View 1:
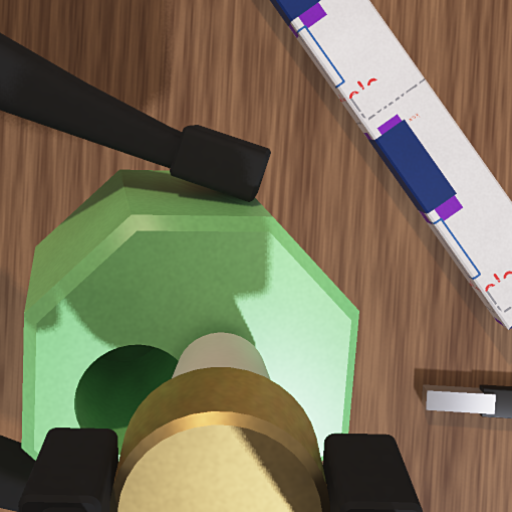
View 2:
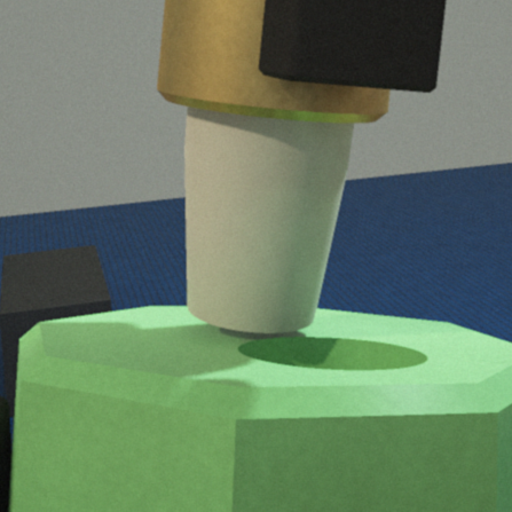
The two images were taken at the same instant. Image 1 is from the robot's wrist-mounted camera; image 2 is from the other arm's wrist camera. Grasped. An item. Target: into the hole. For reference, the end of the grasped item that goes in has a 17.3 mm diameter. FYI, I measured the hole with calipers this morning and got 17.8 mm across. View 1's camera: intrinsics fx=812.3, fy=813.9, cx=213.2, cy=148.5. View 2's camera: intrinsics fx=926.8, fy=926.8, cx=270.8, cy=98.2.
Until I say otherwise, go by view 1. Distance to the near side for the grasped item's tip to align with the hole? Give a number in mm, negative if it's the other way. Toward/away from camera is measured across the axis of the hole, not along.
-1
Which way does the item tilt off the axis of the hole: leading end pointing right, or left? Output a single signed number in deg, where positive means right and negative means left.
10.0
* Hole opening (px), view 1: (134, 400)
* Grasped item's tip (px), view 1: (221, 375)
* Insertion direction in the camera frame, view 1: [-0.16, -0.17, 0.97]
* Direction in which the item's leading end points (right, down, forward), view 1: [0.01, -0.18, 0.98]
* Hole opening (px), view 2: (332, 352)
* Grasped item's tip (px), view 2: (250, 311)
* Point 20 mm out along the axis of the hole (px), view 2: (338, 139)
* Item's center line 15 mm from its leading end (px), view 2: (264, 172)
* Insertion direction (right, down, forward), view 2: [-0.04, 0.99, -0.10]
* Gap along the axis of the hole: 2 mm
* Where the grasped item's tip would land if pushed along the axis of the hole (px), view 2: (250, 331)
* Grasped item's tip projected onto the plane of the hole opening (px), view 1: (218, 369)
